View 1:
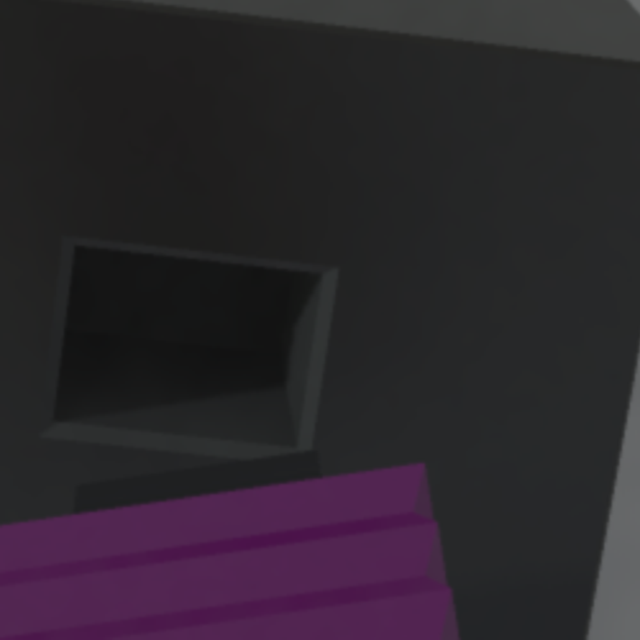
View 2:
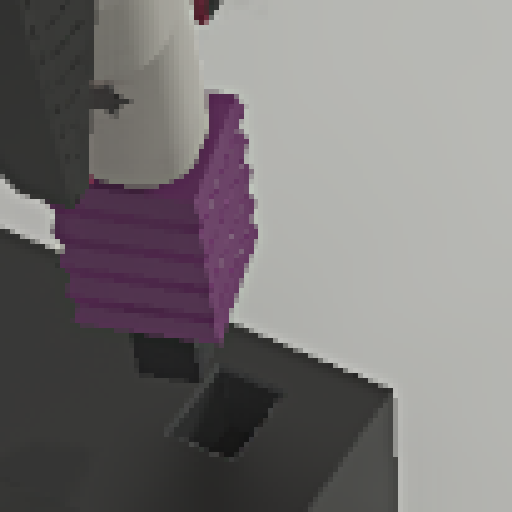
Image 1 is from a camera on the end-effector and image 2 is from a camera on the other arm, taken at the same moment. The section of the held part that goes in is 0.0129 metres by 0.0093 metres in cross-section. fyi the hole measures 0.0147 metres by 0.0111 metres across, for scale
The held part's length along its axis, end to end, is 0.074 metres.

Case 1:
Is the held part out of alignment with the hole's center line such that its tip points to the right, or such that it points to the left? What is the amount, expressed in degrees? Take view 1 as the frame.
2° right

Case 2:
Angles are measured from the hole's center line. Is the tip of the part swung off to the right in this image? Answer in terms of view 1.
Yes.

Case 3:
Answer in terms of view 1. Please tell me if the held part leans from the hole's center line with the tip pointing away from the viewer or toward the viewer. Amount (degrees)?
1° toward

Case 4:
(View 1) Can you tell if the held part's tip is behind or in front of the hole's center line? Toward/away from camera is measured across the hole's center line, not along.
behind

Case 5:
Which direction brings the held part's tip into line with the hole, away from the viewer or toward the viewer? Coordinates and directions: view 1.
toward

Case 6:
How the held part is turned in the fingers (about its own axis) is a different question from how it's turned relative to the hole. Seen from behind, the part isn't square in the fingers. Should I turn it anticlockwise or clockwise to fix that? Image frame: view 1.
clockwise

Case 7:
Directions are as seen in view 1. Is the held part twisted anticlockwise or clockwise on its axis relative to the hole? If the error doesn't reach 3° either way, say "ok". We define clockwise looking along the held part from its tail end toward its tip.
anticlockwise

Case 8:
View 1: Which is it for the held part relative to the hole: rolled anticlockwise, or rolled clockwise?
anticlockwise
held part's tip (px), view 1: (210,542)
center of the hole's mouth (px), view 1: (187,352)
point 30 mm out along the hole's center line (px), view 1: (206,603)
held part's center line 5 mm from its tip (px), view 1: (211,589)
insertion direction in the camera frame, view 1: [-0.02, -0.21, 0.98]
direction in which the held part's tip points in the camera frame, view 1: [0.01, -0.23, 0.97]
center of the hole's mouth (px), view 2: (225,411)
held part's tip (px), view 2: (182,348)
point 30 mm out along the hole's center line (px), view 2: (204,280)
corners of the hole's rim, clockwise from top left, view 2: (219,366), (281,391), (232,458), (169,431)
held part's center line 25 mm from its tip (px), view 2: (159,226)
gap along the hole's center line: 13.8 mm
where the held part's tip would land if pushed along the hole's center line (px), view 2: (192,406)
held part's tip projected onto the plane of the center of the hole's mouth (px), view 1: (201,434)
